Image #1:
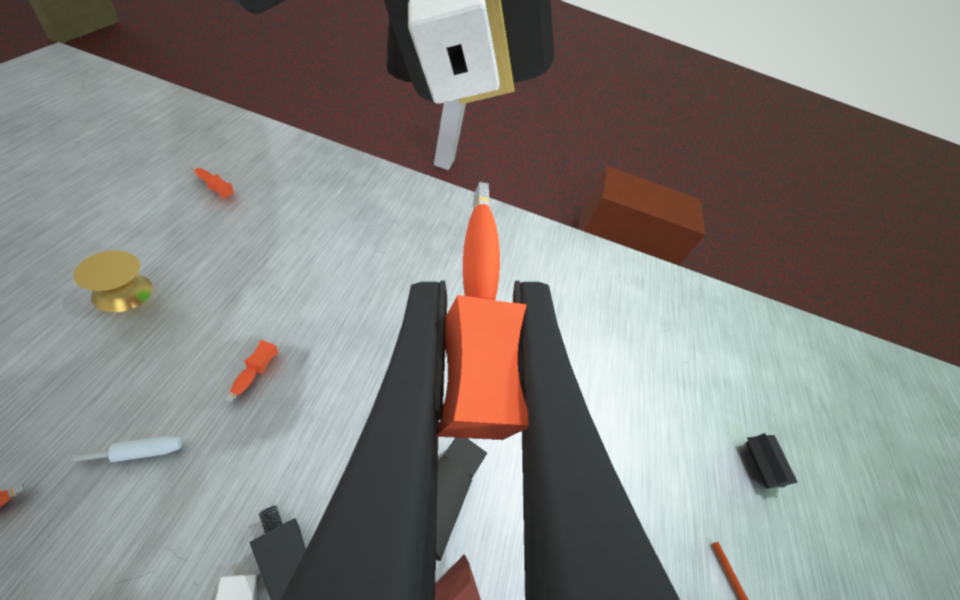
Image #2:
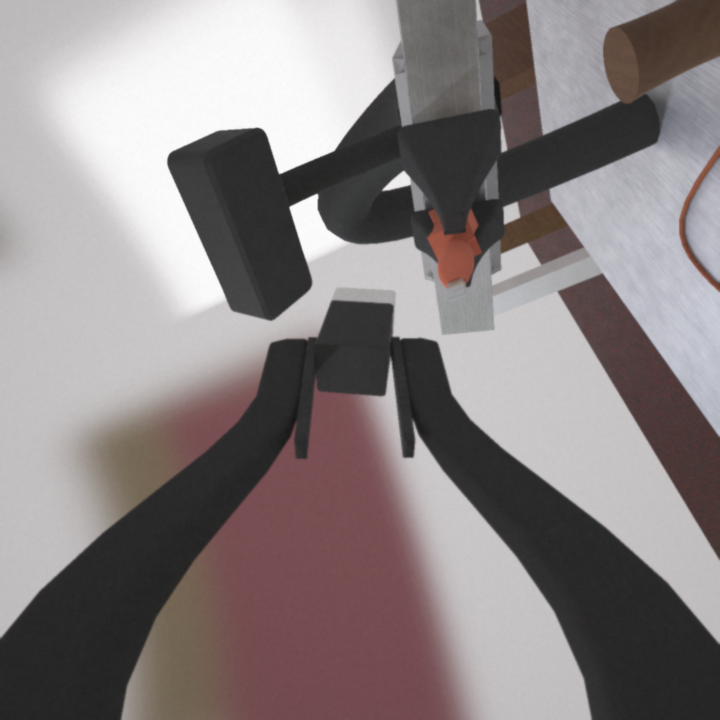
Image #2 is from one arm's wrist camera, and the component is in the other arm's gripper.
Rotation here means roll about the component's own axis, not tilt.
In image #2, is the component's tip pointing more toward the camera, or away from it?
toward

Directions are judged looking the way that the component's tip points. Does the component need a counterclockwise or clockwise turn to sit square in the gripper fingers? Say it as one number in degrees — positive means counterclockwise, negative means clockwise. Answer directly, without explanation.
17
